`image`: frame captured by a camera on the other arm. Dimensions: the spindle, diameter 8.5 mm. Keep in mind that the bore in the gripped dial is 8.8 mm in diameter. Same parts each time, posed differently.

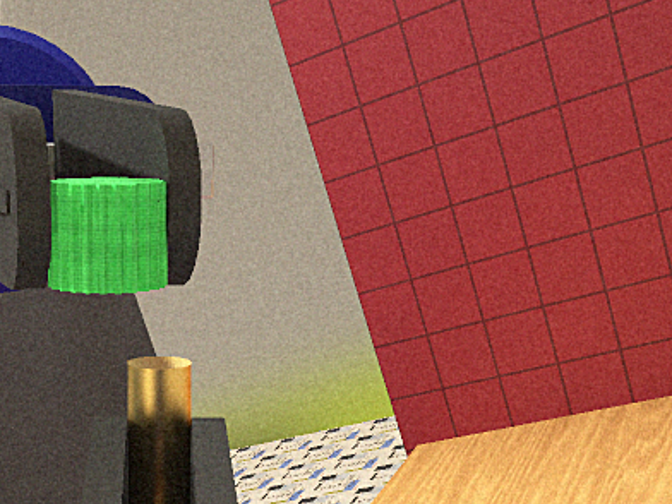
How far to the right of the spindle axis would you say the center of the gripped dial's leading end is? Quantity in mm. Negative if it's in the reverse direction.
-6.8
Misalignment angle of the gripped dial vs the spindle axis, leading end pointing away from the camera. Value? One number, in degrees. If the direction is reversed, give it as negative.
0
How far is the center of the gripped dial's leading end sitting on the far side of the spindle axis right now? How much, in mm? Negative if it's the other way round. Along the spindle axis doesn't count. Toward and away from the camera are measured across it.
4.2
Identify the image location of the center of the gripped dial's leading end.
(107, 285)
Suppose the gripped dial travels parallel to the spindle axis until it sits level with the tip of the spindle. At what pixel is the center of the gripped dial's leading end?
(108, 356)

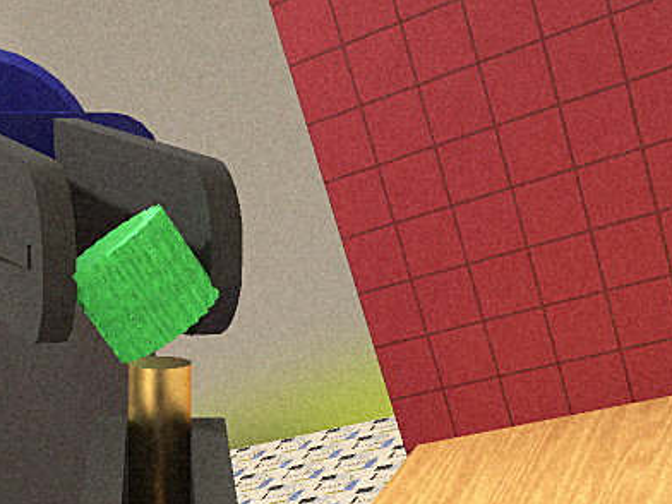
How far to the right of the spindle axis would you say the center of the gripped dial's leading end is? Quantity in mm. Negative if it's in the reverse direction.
1.3
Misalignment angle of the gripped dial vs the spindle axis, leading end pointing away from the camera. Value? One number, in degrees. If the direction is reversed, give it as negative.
5
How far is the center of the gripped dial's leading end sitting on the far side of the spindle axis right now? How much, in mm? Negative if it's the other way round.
0.9
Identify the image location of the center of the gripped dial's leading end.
(169, 326)
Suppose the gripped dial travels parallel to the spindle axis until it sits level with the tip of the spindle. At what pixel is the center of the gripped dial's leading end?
(169, 361)

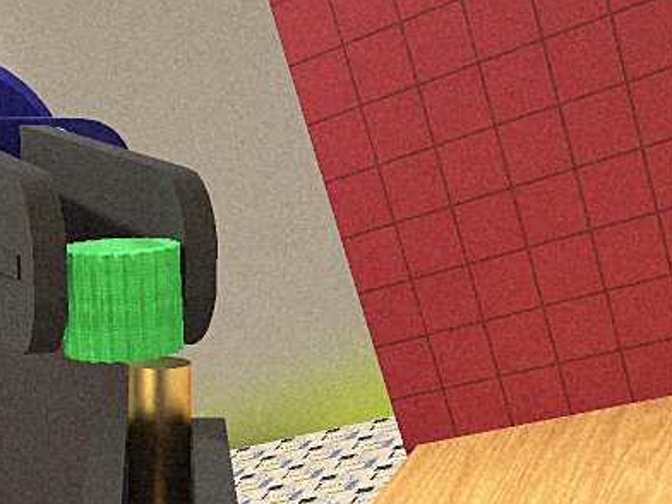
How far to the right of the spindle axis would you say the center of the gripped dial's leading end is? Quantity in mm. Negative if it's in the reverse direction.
-4.7
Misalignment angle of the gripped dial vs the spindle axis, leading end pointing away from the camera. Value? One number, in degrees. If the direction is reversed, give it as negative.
1
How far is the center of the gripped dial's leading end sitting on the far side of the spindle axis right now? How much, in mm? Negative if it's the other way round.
-0.2
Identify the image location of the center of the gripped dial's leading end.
(123, 349)
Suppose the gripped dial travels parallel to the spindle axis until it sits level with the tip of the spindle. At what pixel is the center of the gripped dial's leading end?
(124, 362)

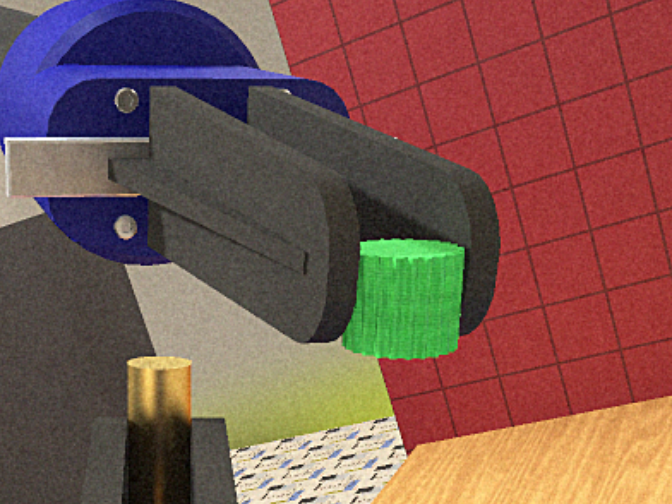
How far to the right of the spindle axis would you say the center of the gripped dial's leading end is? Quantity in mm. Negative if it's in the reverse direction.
32.2
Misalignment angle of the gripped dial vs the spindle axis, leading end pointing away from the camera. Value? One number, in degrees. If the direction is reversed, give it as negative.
3
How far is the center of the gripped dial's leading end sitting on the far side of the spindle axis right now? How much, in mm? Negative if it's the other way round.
12.4
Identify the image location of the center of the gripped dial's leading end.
(399, 345)
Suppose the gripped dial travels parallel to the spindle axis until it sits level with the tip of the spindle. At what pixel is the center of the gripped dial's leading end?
(398, 349)

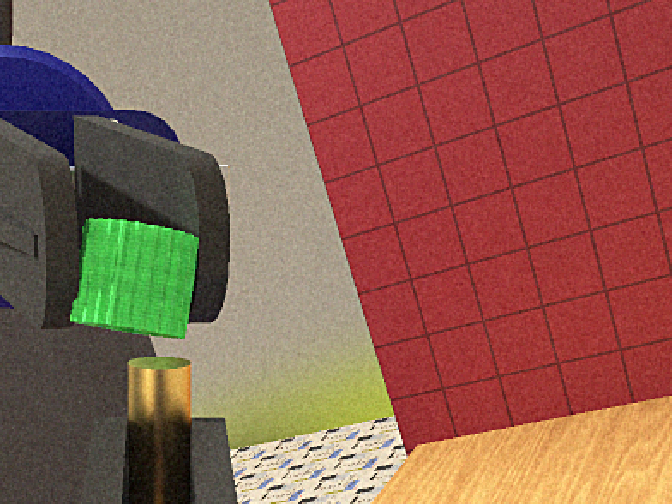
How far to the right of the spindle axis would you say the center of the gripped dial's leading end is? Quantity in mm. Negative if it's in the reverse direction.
-4.3
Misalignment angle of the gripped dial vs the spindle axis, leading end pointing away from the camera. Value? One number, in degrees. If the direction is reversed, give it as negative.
-13
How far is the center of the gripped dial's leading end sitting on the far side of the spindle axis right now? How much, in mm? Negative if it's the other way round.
5.5
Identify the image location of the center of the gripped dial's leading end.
(127, 329)
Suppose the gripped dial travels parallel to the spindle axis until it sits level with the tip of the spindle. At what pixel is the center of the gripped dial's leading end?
(127, 354)
